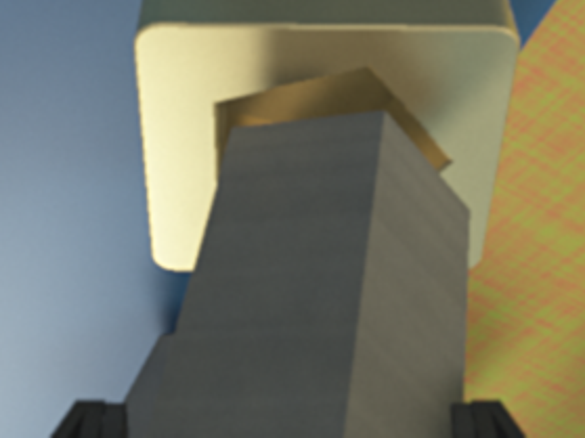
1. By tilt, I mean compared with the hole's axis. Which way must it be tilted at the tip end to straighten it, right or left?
left

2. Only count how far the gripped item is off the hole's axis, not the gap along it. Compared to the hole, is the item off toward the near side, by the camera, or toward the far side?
Toward the near side, 2.3 mm.

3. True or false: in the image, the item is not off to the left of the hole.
True

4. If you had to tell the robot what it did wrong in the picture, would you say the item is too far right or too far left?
I'd say it's too far right.

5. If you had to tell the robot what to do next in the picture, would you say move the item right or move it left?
I'd say move it left.

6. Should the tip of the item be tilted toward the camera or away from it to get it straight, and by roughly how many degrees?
Away from the camera, 2°

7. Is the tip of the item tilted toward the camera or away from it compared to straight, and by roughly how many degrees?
Toward the camera, 2°
